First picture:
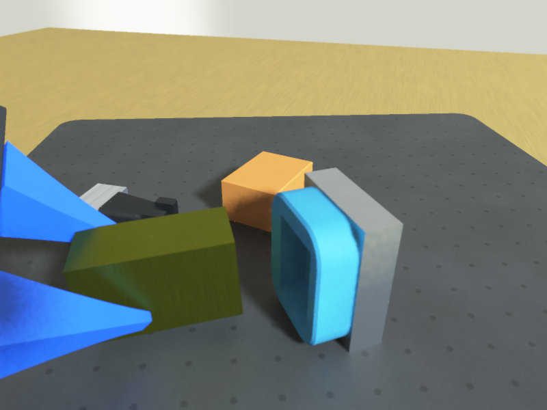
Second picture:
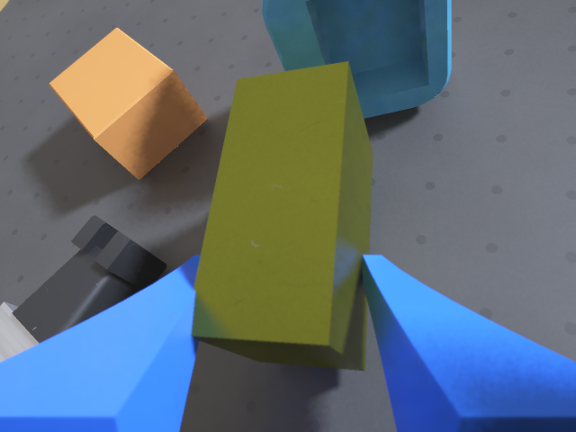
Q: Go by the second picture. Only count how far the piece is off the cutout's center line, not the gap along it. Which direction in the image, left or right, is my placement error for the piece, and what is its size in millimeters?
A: Left, 16.6 mm
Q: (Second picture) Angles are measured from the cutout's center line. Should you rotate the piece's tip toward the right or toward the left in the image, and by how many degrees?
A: Toward the left, 7°
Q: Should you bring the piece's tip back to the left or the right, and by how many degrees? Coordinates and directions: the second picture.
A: The left, 7°
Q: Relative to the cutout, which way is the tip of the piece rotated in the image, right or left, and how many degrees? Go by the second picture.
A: Right, 7 degrees
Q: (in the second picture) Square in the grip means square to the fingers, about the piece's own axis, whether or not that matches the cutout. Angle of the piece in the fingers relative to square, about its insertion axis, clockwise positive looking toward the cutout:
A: -19°
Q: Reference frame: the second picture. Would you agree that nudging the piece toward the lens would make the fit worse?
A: No
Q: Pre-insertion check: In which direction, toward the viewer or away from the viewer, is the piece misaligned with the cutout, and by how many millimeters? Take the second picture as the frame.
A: Away from the viewer, 4.3 mm
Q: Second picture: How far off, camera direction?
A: 4.3 mm too far from the camera.
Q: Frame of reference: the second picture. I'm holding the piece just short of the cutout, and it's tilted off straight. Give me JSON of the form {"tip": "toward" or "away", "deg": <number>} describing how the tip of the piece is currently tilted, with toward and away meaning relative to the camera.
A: {"tip": "toward", "deg": 4}
